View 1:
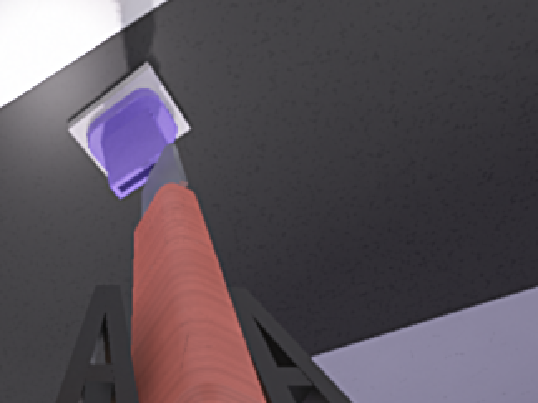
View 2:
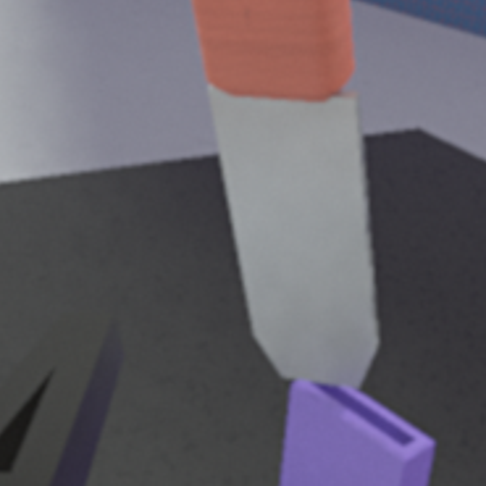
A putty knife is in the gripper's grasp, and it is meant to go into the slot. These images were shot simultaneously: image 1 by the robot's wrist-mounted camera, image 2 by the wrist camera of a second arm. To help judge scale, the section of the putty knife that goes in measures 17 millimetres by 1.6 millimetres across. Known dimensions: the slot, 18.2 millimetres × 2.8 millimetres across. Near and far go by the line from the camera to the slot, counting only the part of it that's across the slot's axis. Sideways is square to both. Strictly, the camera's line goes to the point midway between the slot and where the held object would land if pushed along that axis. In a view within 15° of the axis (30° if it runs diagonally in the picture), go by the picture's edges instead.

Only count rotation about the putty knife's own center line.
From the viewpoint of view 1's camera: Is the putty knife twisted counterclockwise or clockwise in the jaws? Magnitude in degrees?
22 deg clockwise

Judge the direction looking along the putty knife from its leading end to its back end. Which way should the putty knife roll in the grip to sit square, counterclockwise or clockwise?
clockwise

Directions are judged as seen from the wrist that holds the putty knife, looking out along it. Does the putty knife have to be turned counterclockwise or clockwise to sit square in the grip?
counterclockwise

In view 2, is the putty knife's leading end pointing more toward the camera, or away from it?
away

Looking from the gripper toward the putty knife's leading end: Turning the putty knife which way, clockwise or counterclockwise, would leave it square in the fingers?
counterclockwise
